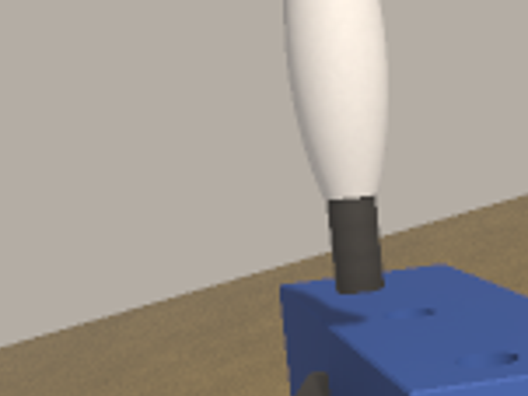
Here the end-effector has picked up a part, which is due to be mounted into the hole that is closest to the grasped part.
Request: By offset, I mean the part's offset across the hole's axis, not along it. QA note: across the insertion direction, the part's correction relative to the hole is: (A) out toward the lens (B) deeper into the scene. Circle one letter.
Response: B
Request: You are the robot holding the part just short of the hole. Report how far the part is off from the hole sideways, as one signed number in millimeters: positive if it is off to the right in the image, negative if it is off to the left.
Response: -5.0 mm
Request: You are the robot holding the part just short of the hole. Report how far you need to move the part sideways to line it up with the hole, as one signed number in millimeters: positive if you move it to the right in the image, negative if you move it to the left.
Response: +5.0 mm
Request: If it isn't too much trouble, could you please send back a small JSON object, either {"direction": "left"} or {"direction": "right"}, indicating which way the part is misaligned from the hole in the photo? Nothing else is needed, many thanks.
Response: {"direction": "left"}
